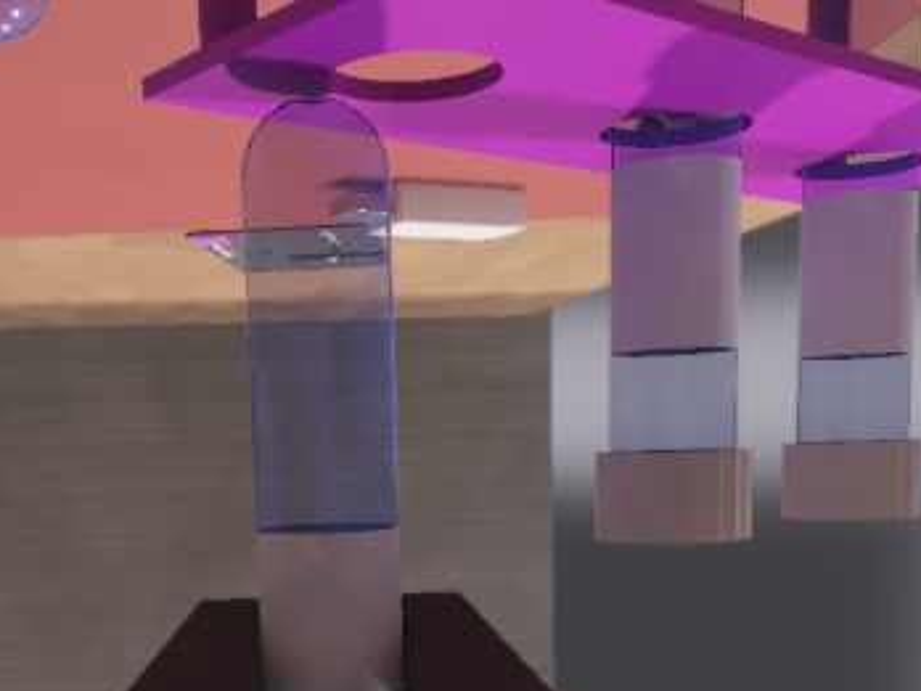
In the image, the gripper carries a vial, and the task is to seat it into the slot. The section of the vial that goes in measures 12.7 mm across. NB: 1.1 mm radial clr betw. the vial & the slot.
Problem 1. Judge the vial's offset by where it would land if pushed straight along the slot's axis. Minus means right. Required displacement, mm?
-8.6 mm
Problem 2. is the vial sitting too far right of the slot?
no
